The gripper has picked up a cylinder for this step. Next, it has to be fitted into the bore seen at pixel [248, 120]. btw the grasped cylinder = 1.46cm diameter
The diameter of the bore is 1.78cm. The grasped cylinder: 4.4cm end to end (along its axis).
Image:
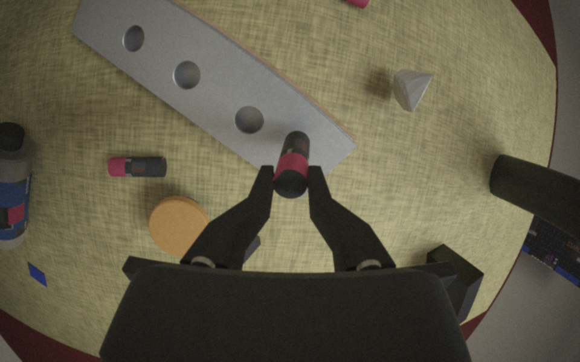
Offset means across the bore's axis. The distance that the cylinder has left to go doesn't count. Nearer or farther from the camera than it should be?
farther
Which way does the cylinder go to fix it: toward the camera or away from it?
Toward the camera, 1.8 mm.
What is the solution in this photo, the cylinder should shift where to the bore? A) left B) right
A
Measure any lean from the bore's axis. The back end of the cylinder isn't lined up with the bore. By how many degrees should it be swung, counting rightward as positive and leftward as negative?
+4°
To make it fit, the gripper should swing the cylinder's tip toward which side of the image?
Left
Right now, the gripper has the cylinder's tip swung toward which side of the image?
Right
